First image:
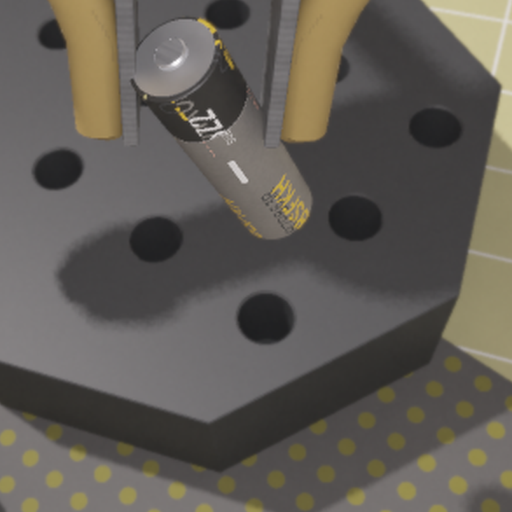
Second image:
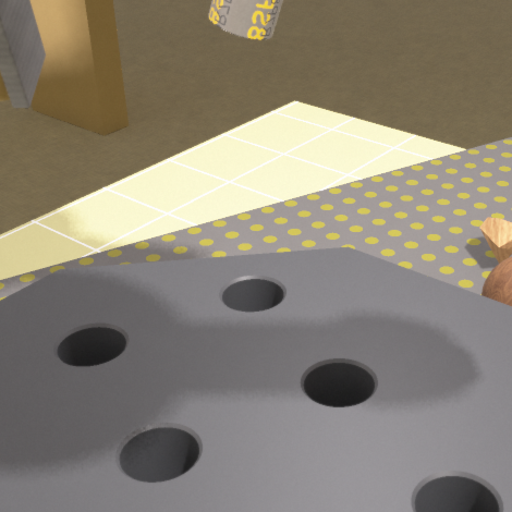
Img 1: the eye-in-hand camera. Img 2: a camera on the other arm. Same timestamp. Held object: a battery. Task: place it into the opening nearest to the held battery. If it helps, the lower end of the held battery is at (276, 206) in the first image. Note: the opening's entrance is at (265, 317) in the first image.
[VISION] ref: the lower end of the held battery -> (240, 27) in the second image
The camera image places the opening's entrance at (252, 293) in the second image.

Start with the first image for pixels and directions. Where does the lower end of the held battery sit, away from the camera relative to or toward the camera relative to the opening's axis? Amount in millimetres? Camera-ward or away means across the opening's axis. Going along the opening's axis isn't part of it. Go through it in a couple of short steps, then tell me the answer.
The first image: leading end at (276, 206), opening at (265, 317)
The second image: leading end at (240, 27), opening at (252, 293)
Let g be the gap along the axis, d the offset away from the first image's camera, and s the offset to the right in the first image
s ≈ 2.7 mm
In the first image it looks 21.6 mm out along the axis: 0.43 g + 0.9 d - 0.01 s = 21.6
In the second image it looks 57.5 mm out along the axis: 0.84 g - 0.49 d + 0.24 s = 57.5
Solving: g = 63.9 mm, d = -6.5 mm
Answer: 6.5 mm toward
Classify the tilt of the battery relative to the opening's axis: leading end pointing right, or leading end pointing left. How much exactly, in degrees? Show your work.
Leading end at (276, 206)
50 mm back along its center line: (172, 57)
If it were straight, that would be at (277, 10)
The difference has a component of 105.0 px left
At about 7.05 px/mm, that's 105.0 / 7.05 = 14.9 mm
Its top leans asin(14.9 / 50) = 17° that way, so its leading end points right
Answer: 17° right
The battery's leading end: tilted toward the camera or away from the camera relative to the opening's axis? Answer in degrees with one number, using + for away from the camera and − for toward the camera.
7
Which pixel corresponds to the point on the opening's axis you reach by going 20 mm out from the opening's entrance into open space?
(265, 282)
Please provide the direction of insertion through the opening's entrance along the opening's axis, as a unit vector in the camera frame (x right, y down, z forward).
[0.09, 0.47, 0.88]
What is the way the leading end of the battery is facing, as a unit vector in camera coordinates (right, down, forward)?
[0.39, 0.35, 0.86]
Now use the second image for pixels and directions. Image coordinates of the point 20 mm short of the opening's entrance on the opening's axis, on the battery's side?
(248, 221)
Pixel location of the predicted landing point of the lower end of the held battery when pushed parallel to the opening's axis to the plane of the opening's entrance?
(254, 277)
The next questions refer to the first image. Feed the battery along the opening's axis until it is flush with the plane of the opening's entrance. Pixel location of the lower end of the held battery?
(276, 339)
